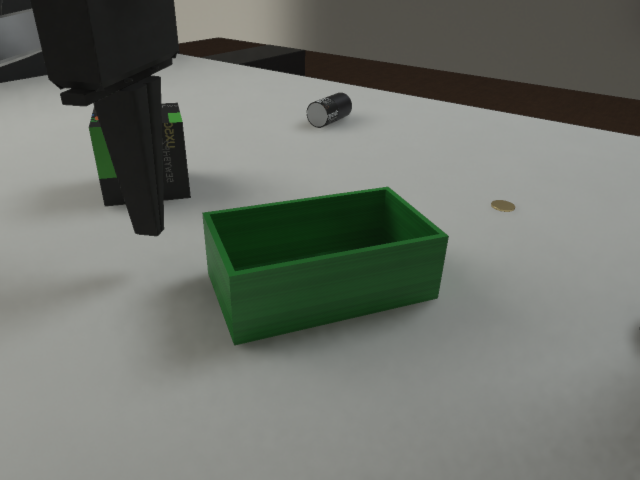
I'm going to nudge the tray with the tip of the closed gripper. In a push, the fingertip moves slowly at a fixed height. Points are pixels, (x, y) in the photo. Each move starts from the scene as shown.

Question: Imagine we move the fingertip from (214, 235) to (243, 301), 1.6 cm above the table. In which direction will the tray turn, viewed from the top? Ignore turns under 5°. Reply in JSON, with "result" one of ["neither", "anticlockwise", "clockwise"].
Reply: {"result": "anticlockwise"}

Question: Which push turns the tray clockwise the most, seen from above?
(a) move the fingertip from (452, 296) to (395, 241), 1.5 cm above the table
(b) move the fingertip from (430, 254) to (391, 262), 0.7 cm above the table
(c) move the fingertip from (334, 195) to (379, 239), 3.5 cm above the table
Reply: (c)

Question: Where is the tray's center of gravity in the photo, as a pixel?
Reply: (320, 263)

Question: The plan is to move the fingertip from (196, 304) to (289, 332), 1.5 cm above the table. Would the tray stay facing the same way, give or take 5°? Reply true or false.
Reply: false

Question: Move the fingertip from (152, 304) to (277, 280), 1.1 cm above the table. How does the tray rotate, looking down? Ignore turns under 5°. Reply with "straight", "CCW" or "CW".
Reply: straight

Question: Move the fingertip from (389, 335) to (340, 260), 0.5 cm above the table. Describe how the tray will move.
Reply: It slides, and turns counterclockwise by about 40° (seen from above).

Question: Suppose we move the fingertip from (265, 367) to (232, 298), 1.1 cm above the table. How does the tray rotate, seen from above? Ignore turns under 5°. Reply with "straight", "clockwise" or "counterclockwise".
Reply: clockwise

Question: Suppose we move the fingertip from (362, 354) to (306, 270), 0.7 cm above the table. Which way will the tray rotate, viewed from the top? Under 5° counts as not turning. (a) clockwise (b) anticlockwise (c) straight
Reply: a

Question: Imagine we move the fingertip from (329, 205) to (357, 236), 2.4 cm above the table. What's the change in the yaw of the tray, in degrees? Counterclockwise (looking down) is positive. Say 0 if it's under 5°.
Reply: -20
